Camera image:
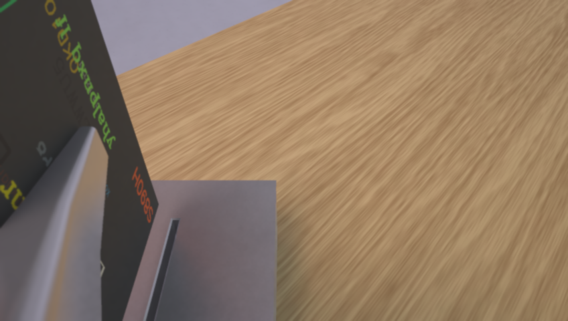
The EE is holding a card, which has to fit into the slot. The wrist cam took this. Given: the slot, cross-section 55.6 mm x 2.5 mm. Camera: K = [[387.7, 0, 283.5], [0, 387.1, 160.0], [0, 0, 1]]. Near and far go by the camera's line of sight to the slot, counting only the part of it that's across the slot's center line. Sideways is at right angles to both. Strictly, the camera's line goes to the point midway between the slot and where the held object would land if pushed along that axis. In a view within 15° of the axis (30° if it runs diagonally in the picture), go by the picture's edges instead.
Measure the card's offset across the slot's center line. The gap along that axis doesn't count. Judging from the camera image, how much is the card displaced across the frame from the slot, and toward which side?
4 mm toward the left
